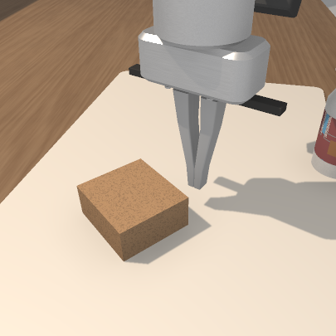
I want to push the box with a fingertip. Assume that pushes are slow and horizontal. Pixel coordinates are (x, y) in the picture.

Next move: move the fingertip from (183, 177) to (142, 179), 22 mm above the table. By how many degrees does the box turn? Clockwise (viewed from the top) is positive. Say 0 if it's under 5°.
-22
